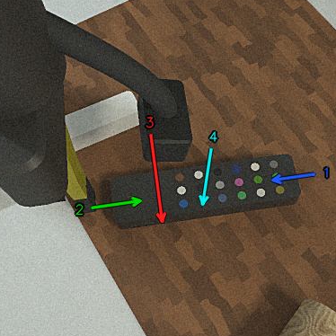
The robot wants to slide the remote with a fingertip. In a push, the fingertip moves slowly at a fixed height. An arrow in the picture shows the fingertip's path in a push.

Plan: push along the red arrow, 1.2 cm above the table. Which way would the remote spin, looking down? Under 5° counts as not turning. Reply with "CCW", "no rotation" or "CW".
CCW
